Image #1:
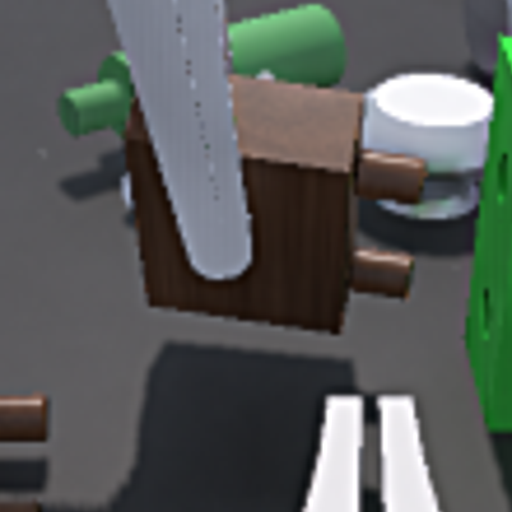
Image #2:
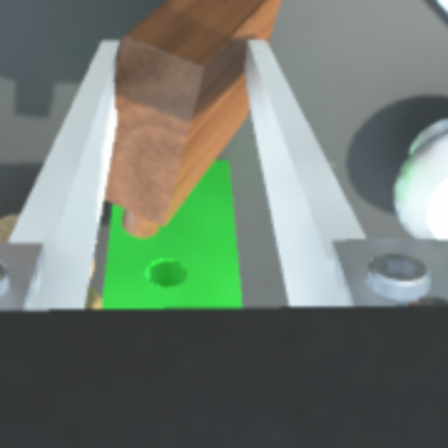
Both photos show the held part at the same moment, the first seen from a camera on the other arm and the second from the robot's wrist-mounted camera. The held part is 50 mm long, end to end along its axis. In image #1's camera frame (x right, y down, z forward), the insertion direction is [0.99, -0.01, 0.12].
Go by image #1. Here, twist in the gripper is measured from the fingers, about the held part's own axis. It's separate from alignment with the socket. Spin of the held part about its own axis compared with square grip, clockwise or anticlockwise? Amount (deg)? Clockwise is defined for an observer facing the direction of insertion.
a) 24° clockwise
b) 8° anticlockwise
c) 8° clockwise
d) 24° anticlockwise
a
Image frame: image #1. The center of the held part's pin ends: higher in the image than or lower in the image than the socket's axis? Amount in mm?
3 mm higher
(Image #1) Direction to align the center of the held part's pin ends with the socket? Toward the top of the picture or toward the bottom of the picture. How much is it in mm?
3 mm down
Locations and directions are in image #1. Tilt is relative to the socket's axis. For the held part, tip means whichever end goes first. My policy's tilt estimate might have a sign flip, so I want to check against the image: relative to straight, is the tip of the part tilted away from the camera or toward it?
The tip is tilted toward the camera.
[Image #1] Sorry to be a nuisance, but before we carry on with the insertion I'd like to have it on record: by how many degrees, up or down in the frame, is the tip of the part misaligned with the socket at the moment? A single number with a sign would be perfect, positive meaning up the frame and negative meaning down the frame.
-8°
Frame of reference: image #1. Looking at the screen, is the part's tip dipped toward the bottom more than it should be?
Yes
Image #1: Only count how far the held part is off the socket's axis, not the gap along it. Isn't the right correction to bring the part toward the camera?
No
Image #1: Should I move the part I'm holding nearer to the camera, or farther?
I should move it farther.
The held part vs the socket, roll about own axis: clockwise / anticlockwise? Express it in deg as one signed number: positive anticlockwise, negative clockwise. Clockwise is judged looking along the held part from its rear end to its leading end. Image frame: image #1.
-24
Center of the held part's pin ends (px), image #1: (417, 232)
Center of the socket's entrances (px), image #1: (493, 248)
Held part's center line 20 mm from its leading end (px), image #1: (307, 216)
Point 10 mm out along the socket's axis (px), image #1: (439, 247)
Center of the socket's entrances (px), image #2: (167, 232)
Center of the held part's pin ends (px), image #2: (166, 192)
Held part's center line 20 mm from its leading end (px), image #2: (183, 123)
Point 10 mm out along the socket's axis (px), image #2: (166, 199)
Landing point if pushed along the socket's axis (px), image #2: (167, 240)
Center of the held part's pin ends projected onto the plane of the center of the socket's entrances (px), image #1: (495, 233)
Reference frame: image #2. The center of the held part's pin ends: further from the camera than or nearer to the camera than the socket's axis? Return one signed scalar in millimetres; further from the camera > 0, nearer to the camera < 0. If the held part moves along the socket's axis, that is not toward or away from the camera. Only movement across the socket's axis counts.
-3
